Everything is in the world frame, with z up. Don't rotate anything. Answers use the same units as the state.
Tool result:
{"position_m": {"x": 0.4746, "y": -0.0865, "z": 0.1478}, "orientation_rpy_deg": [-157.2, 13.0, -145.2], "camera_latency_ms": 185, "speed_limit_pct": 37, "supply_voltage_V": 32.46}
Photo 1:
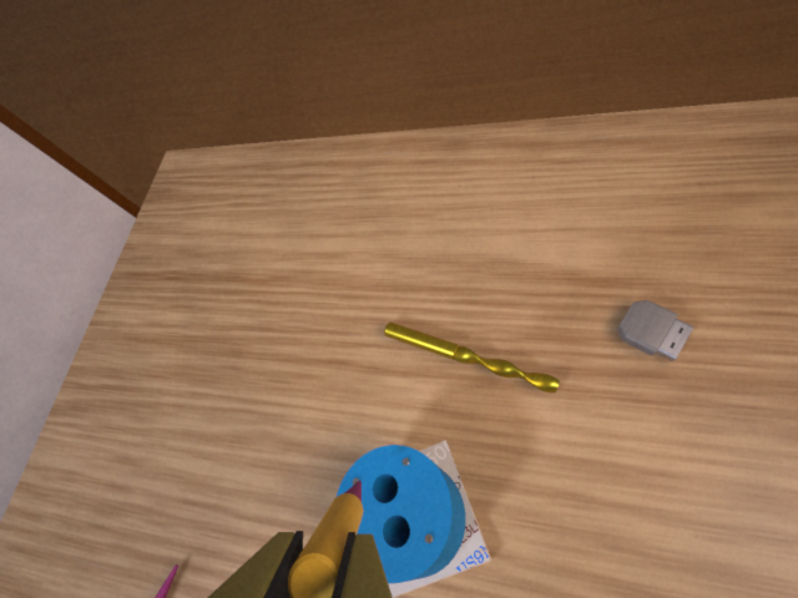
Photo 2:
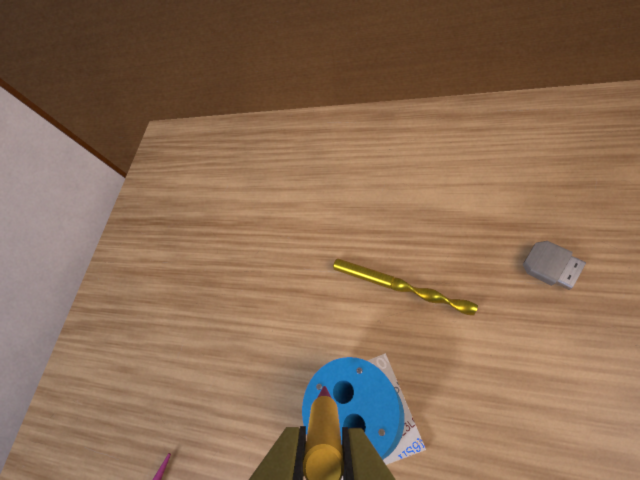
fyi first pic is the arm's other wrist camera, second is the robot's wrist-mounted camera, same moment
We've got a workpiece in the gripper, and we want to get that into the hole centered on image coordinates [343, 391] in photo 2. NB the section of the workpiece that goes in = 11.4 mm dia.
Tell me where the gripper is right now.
{"x": 0.4746, "y": -0.0865, "z": 0.1478}
